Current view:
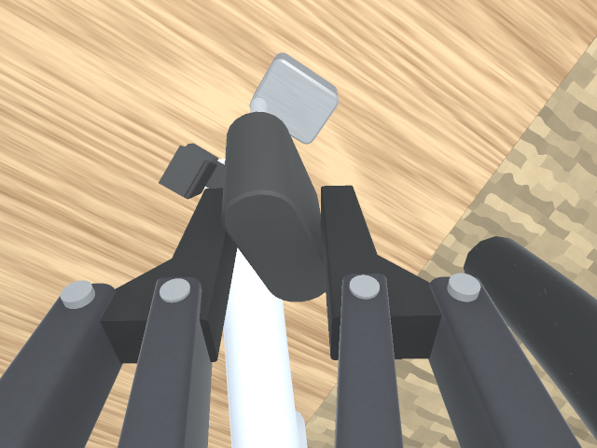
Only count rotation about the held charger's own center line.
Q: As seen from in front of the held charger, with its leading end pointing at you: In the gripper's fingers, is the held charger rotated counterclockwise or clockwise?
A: Clockwise
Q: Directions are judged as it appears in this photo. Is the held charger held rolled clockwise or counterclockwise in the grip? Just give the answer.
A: Counterclockwise
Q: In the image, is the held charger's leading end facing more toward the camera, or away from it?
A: Away
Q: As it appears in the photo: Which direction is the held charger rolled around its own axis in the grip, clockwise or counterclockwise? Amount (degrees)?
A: Counterclockwise, 18.8 degrees
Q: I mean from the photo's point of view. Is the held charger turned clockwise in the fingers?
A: No
